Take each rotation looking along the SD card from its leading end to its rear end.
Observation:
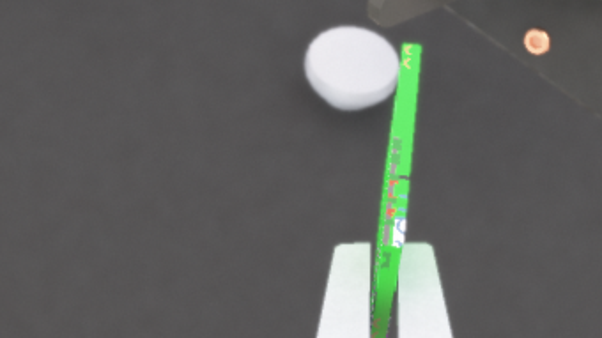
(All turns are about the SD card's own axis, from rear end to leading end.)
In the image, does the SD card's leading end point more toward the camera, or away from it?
away
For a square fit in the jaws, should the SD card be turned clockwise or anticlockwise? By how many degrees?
clockwise, 6°
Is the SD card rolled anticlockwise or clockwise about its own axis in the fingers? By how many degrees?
anticlockwise, 6°
